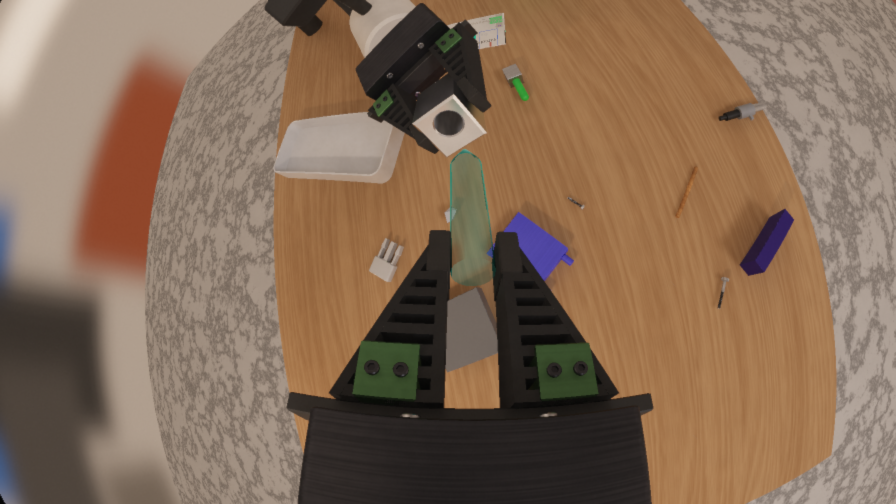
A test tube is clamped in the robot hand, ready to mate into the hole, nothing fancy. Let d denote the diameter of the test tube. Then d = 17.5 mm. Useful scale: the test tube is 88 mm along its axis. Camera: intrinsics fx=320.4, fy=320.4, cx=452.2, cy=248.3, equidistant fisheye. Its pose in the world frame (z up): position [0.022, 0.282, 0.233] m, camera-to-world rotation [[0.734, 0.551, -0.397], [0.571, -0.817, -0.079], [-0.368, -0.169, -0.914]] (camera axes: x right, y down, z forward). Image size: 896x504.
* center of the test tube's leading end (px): (464, 152)
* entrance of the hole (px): (448, 124)
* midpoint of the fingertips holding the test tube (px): (472, 247)
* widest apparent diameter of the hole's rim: 29 px
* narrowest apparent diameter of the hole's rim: 25 px
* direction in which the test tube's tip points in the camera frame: [-0.01, -0.74, 0.67]
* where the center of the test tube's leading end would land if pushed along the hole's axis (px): (463, 129)

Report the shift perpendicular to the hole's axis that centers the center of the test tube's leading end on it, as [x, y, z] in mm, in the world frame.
[-7.1, -3.0, 7.1]

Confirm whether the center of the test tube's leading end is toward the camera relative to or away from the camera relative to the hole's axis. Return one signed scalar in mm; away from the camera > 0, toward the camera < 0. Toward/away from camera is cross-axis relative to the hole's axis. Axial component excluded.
4.5

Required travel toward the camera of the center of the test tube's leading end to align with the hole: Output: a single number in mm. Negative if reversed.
4.5

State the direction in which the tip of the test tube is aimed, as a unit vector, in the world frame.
[-0.68, 0.55, -0.49]

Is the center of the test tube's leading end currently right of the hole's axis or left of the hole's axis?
right

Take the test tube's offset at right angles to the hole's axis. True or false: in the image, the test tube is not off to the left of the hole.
True

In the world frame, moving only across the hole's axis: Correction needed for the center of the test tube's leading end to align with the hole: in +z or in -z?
+z

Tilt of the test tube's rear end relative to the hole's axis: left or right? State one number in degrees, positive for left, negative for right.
-0.5

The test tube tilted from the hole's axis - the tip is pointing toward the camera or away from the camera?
away

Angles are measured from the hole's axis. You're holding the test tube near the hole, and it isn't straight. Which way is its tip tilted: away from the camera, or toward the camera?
away
